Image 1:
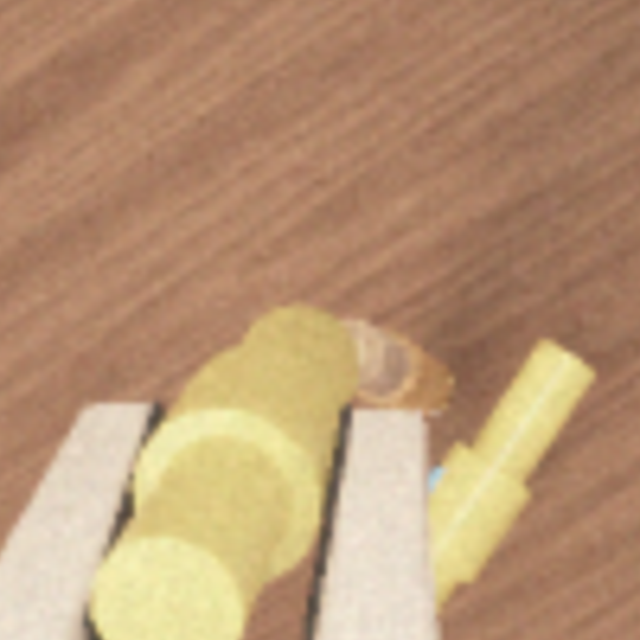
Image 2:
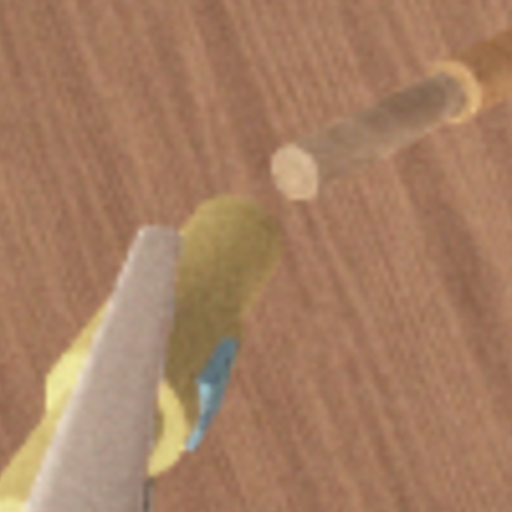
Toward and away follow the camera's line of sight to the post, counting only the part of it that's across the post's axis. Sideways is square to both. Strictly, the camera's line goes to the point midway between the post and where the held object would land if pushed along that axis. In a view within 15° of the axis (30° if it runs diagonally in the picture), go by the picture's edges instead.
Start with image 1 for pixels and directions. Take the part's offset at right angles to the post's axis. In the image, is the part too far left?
Yes

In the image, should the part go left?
No

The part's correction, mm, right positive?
4 mm

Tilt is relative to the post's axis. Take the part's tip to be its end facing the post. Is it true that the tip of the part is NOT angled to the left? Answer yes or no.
yes

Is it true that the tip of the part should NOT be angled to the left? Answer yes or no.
no

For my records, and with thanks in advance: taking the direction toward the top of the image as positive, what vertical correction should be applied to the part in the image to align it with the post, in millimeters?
+2 mm

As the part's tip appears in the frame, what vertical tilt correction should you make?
Tip tilted down

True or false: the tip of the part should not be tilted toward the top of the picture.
True
